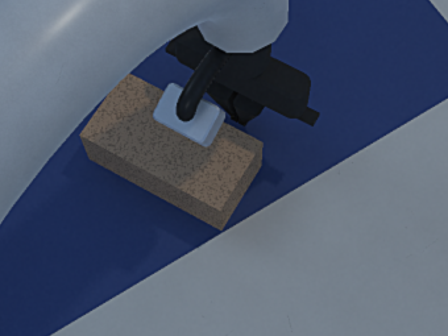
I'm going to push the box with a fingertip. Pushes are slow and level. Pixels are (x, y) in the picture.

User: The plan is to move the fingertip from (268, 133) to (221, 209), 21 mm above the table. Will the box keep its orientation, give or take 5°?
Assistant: No
